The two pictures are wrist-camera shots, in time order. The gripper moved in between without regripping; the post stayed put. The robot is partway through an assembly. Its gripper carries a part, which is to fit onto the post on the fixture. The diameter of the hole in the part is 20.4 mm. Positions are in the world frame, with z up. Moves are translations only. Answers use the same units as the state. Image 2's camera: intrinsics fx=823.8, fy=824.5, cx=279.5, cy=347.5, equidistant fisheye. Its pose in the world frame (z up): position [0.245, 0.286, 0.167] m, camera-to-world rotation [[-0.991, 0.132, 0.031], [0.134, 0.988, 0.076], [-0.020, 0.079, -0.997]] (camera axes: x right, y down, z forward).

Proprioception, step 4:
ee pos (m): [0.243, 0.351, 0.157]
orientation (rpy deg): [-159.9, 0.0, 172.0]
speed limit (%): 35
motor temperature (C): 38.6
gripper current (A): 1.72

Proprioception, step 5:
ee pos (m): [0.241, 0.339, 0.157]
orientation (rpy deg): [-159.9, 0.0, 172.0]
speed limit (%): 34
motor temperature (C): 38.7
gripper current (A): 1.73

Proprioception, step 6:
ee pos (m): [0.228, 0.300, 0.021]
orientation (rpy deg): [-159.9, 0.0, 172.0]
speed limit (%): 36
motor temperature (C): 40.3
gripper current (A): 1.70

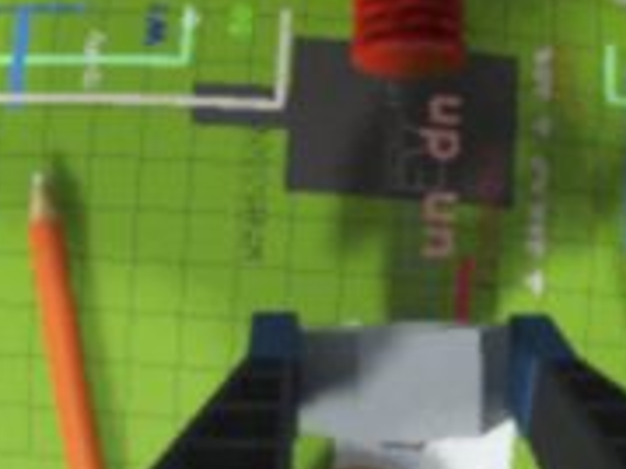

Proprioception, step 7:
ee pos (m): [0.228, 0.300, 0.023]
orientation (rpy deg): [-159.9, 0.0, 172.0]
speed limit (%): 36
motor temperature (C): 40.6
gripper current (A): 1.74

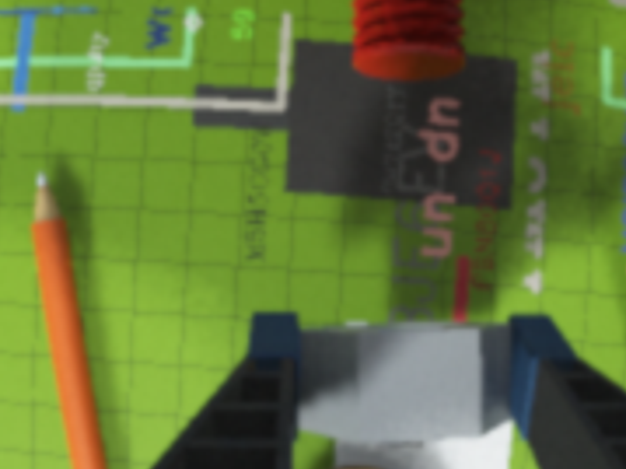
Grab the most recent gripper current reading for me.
1.74 A
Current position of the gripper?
[0.228, 0.300, 0.023]
